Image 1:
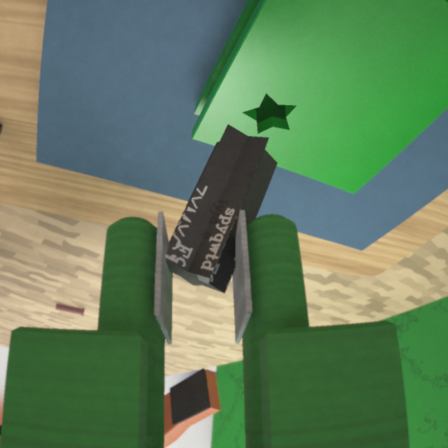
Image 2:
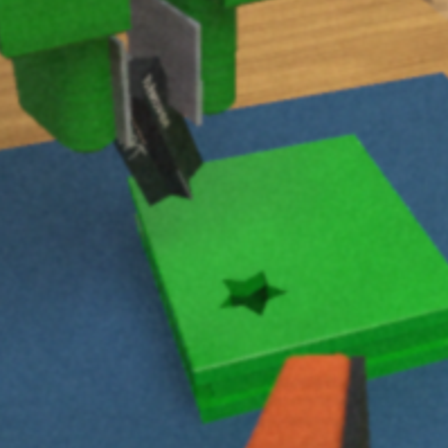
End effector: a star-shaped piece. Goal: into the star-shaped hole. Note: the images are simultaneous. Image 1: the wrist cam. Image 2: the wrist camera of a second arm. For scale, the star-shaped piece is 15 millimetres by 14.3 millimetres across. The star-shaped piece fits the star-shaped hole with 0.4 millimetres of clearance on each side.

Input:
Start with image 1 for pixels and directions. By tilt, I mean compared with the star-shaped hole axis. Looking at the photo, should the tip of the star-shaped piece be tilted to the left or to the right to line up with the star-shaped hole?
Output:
To the left.
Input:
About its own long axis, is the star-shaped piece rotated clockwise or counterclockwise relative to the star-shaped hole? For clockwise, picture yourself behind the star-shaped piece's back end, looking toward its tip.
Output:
Counterclockwise
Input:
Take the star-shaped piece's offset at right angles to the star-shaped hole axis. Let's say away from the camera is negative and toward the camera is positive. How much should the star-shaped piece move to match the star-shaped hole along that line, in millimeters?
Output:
-15.1 mm
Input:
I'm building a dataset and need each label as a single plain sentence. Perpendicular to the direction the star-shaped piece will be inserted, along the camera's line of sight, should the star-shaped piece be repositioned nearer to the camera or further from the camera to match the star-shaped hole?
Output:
It should be repositioned further from the camera.
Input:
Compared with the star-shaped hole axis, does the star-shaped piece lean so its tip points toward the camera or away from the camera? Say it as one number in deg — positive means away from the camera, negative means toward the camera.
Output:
-10
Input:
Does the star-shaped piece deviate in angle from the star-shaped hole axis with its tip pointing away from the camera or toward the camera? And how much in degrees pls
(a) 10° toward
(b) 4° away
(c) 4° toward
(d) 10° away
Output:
a
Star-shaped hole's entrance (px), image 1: (270, 115)
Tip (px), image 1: (247, 146)
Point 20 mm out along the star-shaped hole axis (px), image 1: (274, 165)
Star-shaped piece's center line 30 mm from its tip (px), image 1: (193, 267)
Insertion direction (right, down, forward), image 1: [0.08, -0.85, 0.52]
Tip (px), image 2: (170, 178)
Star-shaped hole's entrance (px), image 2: (251, 292)
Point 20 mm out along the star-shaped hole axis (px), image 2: (244, 222)
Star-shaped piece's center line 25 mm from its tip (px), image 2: (131, 100)
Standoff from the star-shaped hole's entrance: 27.6 mm
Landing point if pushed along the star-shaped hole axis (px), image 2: (186, 278)
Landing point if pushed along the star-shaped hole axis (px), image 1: (245, 75)
